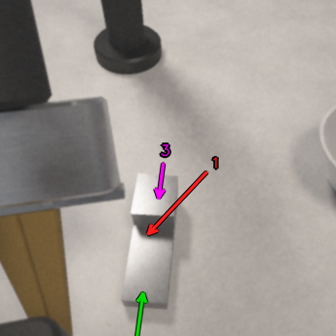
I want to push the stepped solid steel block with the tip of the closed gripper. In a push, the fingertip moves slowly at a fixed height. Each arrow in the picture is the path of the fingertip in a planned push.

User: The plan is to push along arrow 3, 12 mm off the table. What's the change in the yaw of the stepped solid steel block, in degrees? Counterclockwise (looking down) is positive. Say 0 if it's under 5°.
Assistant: 0
